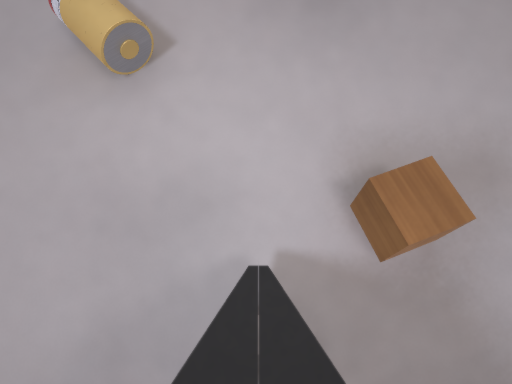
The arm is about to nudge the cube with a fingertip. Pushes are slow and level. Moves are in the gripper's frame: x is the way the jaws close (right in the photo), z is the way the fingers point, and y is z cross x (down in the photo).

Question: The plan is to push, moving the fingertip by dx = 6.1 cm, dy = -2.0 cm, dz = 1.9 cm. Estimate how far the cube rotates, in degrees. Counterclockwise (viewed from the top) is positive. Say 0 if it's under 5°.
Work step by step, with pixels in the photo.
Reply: The push goes from (258, 278) to (399, 213).
In the photo, it goes mostly right.
The center of mass is at (405, 211). Projected to the push's height, it's at (409, 207).
The push's line passes through the center of mass.
Pushing right, through the center of mass, slides it with almost no turn.
Answer: 0
